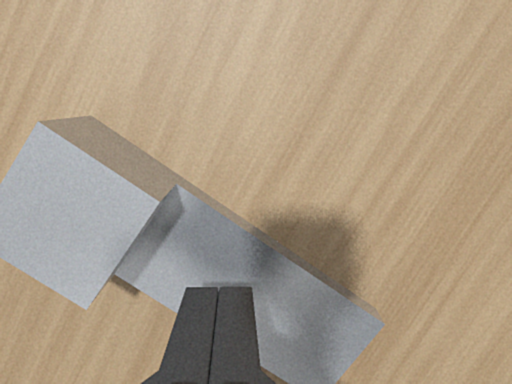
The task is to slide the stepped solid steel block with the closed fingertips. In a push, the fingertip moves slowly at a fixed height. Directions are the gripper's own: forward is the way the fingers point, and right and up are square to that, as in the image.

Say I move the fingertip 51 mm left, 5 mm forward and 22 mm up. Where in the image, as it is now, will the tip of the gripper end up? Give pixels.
(39, 230)

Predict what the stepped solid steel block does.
It slides along with almost no turn.
